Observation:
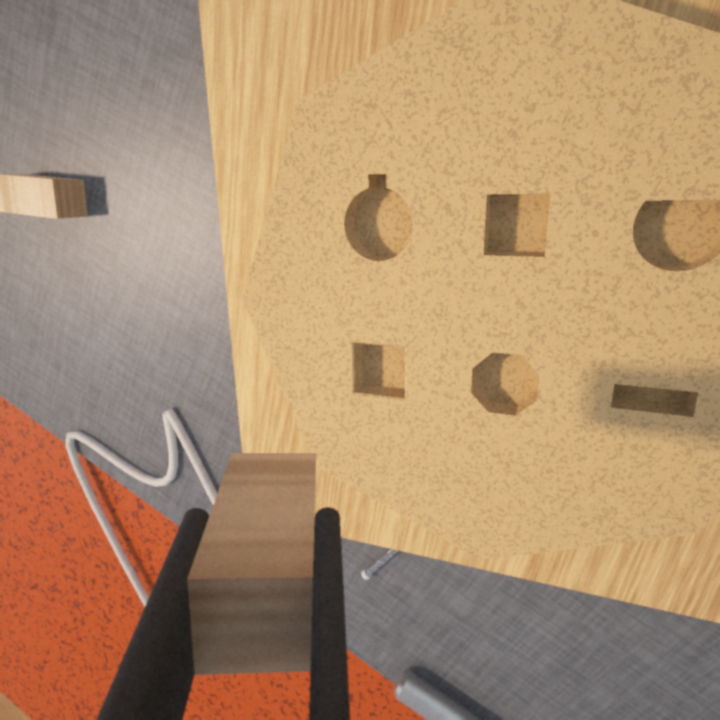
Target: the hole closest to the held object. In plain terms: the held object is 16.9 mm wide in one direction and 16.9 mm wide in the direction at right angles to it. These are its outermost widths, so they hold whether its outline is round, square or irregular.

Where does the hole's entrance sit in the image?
(378, 371)
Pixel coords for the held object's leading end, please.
(274, 489)
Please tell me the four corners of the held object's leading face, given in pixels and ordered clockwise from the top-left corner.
(231, 452), (316, 453), (315, 524), (234, 524)
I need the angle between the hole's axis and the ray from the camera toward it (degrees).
27
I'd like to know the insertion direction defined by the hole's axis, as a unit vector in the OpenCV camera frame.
[0.35, -0.30, 0.89]
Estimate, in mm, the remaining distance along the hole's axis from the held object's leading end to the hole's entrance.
70.0 mm
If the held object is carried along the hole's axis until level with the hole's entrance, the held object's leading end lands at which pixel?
(381, 378)
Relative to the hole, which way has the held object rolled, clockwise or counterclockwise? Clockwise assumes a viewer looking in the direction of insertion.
clockwise
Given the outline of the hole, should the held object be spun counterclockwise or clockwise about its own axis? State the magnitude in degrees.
3 deg counterclockwise
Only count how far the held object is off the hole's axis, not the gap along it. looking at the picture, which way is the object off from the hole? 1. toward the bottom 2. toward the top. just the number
1
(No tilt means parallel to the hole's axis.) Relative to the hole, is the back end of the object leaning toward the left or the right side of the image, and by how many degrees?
Toward the right side, 24 degrees
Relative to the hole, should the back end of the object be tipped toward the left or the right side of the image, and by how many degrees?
Toward the left side, 24 degrees
